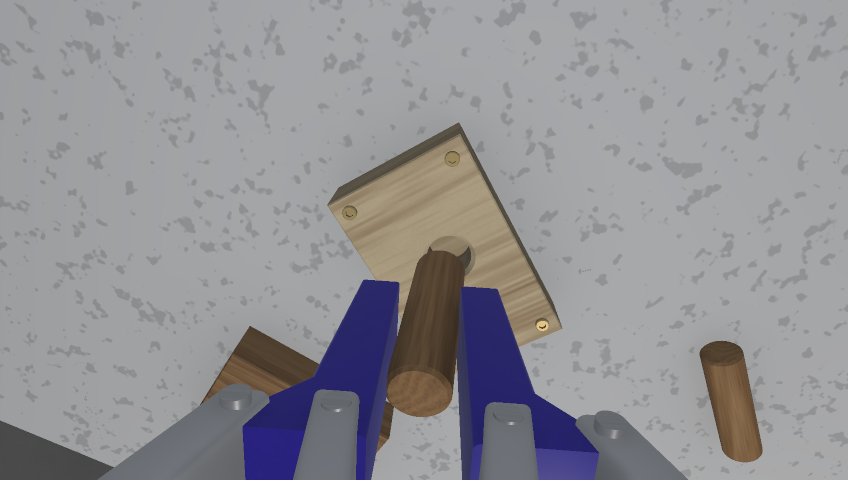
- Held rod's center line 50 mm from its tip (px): (418, 389)
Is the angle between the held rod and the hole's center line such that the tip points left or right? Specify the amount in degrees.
Right, 4°
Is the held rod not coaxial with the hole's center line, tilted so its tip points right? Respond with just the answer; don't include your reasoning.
Yes
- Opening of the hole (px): (449, 257)
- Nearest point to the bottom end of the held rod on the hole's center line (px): (448, 283)
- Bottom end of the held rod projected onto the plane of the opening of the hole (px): (441, 246)
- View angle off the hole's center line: 25°
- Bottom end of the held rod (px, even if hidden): (440, 270)
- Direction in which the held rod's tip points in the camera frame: [0.12, -0.45, 0.88]
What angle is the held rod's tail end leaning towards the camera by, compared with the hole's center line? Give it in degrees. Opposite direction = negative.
-4
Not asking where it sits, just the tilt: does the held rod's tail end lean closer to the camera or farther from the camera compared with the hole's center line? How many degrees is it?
Farther, 4°
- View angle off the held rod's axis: 31°
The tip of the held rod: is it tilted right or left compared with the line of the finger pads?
Right
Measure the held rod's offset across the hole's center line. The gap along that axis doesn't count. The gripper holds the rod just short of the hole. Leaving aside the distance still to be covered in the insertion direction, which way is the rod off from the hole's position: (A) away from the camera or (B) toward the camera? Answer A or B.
B
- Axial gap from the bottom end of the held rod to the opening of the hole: 18 mm
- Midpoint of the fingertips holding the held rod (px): (428, 314)
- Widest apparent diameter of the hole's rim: 45 px
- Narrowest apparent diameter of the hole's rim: 40 px
